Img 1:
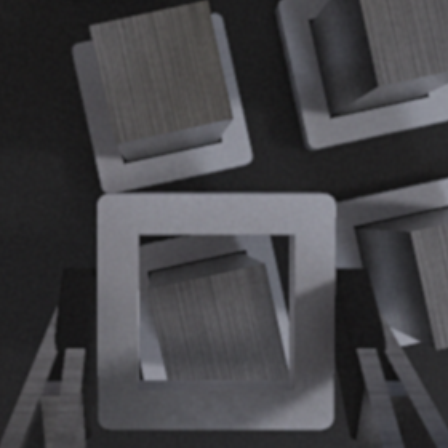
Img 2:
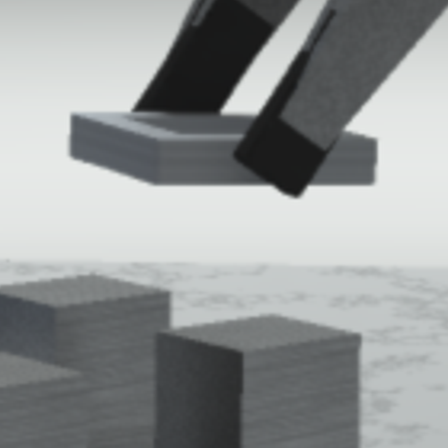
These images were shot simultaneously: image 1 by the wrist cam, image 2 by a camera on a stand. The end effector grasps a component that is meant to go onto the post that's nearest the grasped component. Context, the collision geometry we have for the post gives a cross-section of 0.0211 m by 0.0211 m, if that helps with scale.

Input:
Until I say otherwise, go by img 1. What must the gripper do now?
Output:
Swing the component's tail end 3.4 deg up in the image, pivoting on its leading end. Twist it 12.4 deg counterclockwise, as seen from its tail end. Move the component 2.1 mm right and 7.3 mm down in the image. Then push it straight on.
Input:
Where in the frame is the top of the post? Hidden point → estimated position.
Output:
[219, 335]
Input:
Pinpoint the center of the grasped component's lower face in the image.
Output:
[214, 306]
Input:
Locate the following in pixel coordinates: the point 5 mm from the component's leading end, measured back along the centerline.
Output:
[215, 311]
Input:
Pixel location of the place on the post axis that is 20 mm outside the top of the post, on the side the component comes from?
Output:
[226, 350]
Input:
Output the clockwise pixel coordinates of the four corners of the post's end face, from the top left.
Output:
[147, 289], [265, 263], [291, 381], [173, 407]
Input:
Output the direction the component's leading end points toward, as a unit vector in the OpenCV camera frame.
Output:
[0.00, -0.06, 1.00]
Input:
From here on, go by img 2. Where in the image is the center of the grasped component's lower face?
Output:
[220, 171]
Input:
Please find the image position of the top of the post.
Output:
[258, 332]
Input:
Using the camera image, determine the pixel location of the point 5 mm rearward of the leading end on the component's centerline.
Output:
[222, 136]
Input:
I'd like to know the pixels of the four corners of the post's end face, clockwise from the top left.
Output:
[156, 330], [273, 314], [360, 333], [243, 351]
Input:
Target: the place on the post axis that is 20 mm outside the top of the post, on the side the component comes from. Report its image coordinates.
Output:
[260, 194]
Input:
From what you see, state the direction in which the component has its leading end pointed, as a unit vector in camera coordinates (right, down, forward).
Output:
[-0.06, 1.00, -0.05]
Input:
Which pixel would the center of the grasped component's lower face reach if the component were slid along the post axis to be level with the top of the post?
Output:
[217, 338]
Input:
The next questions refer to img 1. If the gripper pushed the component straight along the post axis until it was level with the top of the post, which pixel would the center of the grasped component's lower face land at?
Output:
[207, 293]
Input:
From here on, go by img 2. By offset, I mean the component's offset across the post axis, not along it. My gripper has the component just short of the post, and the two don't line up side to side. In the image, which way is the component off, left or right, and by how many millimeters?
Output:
Left, 5.8 mm
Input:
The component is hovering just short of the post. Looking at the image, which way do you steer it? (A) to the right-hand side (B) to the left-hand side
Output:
A
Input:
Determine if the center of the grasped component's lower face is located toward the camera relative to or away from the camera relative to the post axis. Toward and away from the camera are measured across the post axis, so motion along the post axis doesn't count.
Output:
Toward
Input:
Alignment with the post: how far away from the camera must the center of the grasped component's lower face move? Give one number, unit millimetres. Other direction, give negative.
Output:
4.9
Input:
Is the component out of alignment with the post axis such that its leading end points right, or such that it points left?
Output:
Left
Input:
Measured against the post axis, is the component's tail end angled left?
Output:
No
